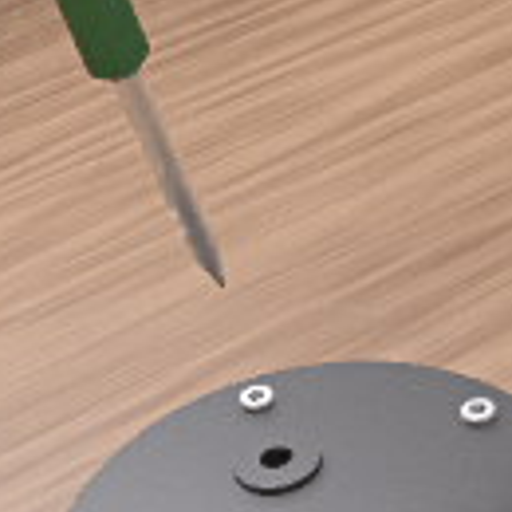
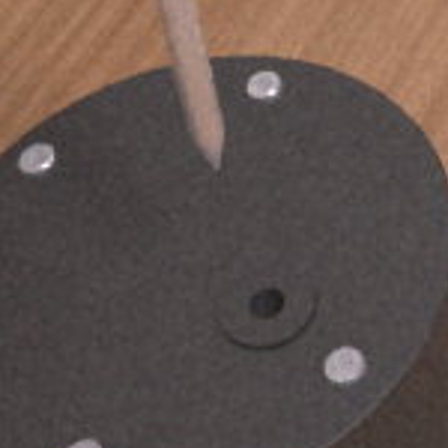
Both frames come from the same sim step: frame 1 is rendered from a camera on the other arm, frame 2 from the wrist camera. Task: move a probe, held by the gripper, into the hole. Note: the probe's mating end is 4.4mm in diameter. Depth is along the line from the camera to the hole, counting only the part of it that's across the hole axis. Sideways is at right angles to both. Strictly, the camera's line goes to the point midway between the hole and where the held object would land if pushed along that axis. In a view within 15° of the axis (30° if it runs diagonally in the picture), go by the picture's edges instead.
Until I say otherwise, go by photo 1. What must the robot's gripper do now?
Swing the probe's top 9.9° right, pivoting on its tip. Move the probe 1.8 mm right and 1.5 mm towards the camera. Then slide it straight in.
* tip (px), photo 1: x=222, y=286
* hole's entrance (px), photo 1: x=276, y=457
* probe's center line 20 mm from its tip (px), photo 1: x=173, y=181
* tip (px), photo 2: x=216, y=168
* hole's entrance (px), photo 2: x=267, y=303
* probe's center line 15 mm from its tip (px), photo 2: x=195, y=82
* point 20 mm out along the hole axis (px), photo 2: x=227, y=226
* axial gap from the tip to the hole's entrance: 32.7 mm
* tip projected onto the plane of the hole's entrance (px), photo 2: x=282, y=300
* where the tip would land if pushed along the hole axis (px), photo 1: x=263, y=454

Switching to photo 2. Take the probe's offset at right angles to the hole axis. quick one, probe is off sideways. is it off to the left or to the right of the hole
to the right
